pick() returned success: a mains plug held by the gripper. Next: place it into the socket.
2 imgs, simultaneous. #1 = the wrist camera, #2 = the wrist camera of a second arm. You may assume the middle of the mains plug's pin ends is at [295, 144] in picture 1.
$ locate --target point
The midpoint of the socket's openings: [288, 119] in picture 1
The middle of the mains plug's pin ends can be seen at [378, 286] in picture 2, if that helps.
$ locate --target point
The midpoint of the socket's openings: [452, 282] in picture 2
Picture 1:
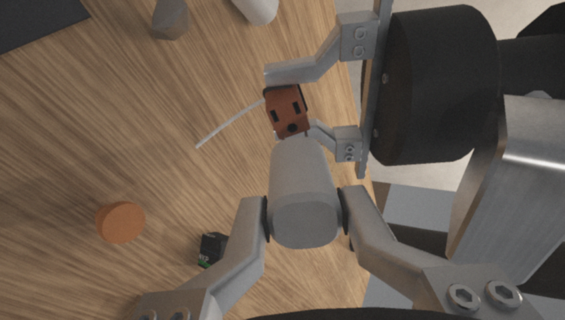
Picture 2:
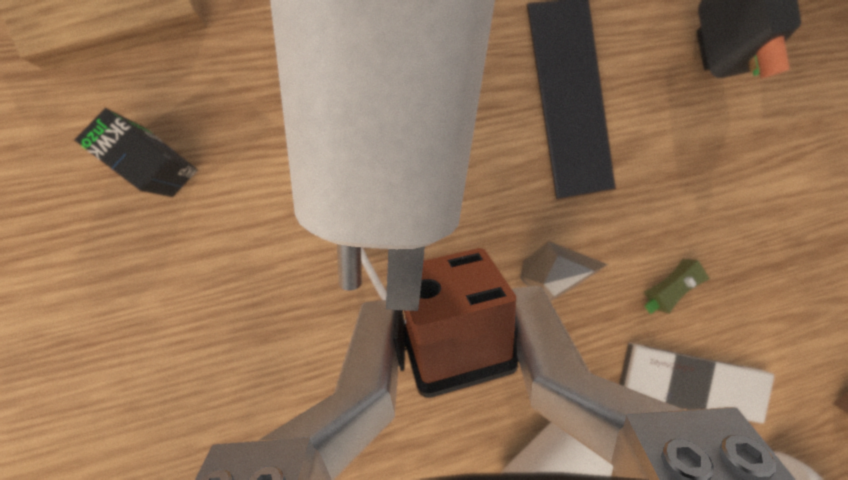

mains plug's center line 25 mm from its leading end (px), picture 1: [298, 167]

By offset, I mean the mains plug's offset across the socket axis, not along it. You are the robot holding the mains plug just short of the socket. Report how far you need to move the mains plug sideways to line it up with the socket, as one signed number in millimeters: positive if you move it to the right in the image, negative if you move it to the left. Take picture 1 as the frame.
-1.6 mm

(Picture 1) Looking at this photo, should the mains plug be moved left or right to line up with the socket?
It should be moved left.
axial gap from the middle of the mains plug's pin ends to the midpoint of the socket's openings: 2.5 mm
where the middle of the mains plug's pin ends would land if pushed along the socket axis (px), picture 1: [295, 141]

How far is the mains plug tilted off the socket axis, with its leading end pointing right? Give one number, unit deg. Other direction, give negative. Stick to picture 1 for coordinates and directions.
2

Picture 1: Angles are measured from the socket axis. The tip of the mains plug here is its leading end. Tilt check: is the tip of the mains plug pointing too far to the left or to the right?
right
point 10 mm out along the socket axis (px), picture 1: [290, 130]
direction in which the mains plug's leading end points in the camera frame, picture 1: [-0.01, -0.52, 0.85]

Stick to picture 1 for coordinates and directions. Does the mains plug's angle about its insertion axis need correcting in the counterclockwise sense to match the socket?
Yes.

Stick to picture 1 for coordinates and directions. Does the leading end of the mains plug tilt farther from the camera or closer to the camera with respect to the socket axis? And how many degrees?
11 degrees farther

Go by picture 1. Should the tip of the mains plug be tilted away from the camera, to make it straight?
No
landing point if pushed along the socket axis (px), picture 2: [380, 295]
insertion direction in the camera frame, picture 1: [-0.07, -0.66, 0.74]

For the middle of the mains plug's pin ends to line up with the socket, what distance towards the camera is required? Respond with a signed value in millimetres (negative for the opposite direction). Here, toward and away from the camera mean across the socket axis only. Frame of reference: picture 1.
15.8

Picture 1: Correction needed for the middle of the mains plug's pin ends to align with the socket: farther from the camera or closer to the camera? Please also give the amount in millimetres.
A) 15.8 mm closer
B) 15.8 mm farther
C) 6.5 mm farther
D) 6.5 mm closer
A
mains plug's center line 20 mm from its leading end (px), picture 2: [380, 201]
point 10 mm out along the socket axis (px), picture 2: [450, 245]
